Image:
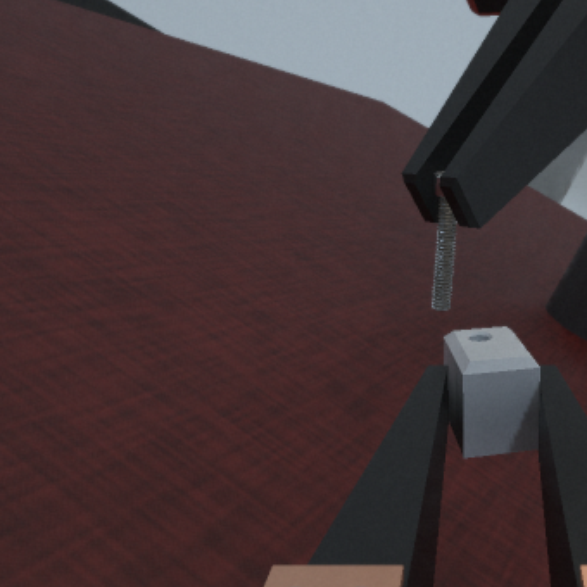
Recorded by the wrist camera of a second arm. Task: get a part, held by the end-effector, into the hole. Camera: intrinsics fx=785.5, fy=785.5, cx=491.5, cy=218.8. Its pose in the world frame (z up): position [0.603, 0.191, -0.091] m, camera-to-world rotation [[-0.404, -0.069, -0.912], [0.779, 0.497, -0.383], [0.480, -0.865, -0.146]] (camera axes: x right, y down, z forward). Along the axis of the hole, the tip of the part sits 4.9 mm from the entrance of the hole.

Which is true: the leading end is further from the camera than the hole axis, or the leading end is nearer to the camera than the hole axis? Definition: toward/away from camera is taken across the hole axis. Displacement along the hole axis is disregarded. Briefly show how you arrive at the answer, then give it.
Leading end at (440, 308), hole at (479, 336)
Gap along the axis ≈ 4.9 mm
Pushed straight in, it lands at (441, 326)
Its miss has a component of 11.3 px further from the camera
Scale that way ≈ 1.36 px/mm
Offset = 11.3 / 1.36 = 8.3 mm
Final answer: further
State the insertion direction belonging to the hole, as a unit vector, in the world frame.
[-0.26, 0.41, -0.88]
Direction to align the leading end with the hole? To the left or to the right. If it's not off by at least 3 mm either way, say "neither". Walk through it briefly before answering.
Leading end at (440, 308), hole at (479, 336)
Gap along the axis ≈ 4.9 mm
Pushed straight in, it lands at (441, 326)
Its miss has a component of 37.8 px to the left
Scale that way ≈ 3.94 px/mm
Offset = 37.8 / 3.94 = 9.6 mm
Final answer: right
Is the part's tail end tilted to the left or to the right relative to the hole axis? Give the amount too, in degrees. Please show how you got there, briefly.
Leading end at (440, 308)
20 mm back along its center line: (446, 233)
If it were straight, that would be at (439, 232)
The difference has a component of 7.0 px to the right
At about 3.98 px/mm, that's 7.0 / 3.98 = 1.8 mm
Its tail end leans asin(1.8 / 20) = 5° that way, so its leading end points to the left
Final answer: right, 5°
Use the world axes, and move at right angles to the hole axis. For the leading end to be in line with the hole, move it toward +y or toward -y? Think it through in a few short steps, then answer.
Move to the right ≈ 9.6 mm, along [-0.44, 0.76, 0.48]
Move further from the camera ≈ -8.3 mm, along [-0.86, -0.51, 0.01]
y: 9.6 × 0.76 + -8.3 × -0.51 = 11.5 mm
Final answer: +y
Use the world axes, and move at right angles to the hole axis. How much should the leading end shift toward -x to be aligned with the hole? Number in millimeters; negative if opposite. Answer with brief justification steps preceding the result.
Move to the right ≈ 9.6 mm, along [-0.44, 0.76, 0.48]
Move further from the camera ≈ -8.3 mm, along [-0.86, -0.51, 0.01]
x: 9.6 × -0.44 + -8.3 × -0.86 = 2.9 mm
Final answer: -2.9
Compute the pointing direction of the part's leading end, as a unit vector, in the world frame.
[-0.26, 0.32, -0.91]
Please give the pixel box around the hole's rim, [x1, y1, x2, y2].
[468, 332, 490, 340]
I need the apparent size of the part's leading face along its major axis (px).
19 px
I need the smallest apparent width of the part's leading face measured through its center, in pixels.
7 px
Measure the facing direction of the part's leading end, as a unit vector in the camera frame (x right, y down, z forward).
[-0.09, 0.96, 0.25]
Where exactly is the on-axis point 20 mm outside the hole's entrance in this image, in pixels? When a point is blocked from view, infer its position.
(478, 258)
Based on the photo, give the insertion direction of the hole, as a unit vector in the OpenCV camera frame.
[0.00, 0.98, 0.21]
